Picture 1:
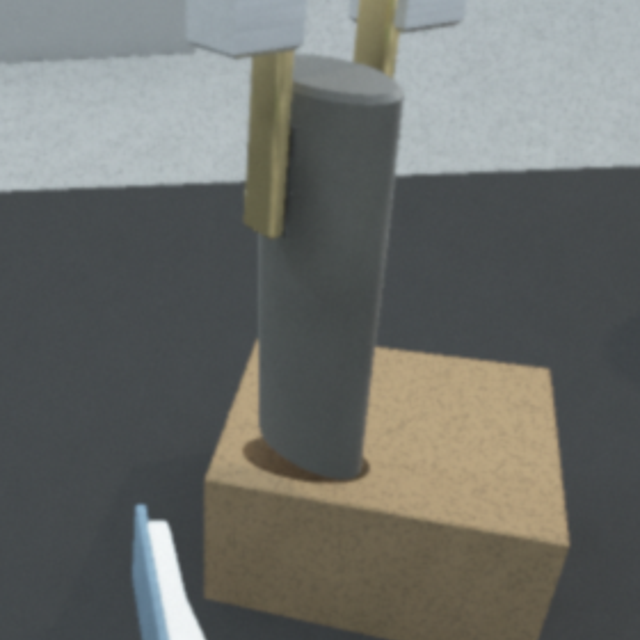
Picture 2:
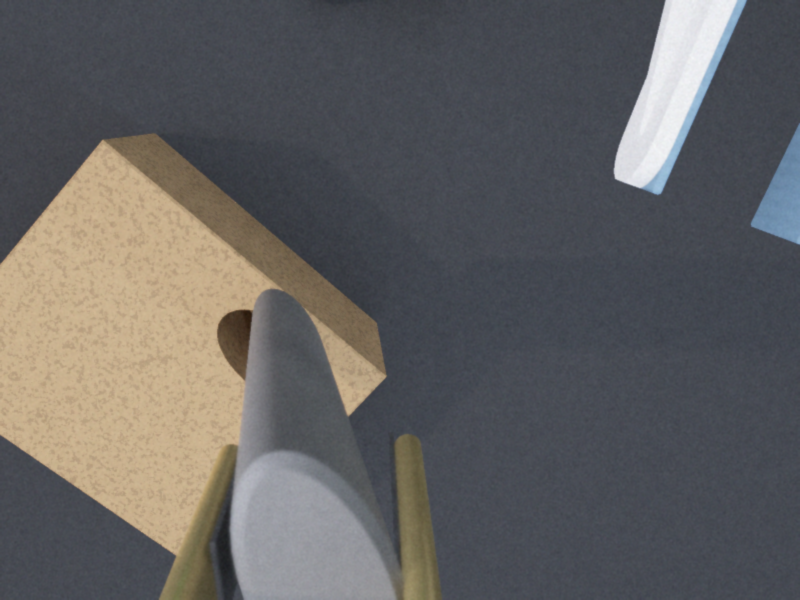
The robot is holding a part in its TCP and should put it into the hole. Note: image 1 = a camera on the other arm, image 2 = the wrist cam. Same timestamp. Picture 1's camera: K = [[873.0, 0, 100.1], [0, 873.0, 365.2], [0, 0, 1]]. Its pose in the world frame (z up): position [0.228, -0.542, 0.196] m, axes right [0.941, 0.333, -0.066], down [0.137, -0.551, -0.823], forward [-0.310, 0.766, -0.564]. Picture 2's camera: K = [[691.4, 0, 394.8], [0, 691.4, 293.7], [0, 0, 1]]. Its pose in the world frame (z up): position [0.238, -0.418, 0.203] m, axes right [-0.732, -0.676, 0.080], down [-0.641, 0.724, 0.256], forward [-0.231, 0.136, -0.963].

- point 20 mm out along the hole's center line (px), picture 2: (267, 393)
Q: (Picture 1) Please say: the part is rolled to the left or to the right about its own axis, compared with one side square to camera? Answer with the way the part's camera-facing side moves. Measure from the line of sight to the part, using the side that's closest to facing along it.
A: left
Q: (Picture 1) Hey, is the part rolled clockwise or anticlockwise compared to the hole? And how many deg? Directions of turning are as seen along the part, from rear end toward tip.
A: clockwise, 27.4°
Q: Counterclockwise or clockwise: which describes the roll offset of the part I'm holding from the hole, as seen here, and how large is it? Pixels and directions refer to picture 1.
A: Clockwise, 27.4°.
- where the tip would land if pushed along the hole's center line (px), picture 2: (293, 333)
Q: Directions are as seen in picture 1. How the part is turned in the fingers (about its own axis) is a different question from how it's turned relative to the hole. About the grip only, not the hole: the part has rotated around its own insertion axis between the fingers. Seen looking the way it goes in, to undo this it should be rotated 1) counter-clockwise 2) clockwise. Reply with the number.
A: 2
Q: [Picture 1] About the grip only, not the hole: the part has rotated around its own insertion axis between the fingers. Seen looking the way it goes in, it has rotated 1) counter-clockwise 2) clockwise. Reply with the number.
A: 1
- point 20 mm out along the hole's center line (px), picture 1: (310, 396)
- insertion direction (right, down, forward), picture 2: [-0.08, -0.26, 0.96]
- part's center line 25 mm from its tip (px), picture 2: (295, 378)
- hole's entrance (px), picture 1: (305, 458)
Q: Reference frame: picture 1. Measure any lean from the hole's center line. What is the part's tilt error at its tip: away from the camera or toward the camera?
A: The tip is off by 7.9° away from the camera.
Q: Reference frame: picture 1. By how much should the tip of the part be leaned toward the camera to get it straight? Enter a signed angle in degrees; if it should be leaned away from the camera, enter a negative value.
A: 7.9°
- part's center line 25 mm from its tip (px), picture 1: (312, 373)
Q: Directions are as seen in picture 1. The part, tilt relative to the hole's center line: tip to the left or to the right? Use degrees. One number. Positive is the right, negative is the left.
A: 1.3
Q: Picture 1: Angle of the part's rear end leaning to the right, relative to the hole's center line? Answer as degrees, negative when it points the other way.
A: -1.3
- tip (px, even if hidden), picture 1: (308, 448)
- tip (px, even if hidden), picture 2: (290, 347)
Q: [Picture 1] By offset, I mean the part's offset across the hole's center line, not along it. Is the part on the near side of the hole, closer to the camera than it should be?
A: Yes
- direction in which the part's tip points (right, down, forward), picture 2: [-0.18, -0.16, 0.97]
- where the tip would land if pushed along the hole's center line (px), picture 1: (305, 479)
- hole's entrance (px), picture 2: (275, 360)
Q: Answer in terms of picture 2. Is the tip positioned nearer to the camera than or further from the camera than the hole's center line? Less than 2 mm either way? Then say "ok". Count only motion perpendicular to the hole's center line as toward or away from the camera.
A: nearer
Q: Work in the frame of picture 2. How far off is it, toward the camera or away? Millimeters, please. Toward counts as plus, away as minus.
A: +7.7 mm
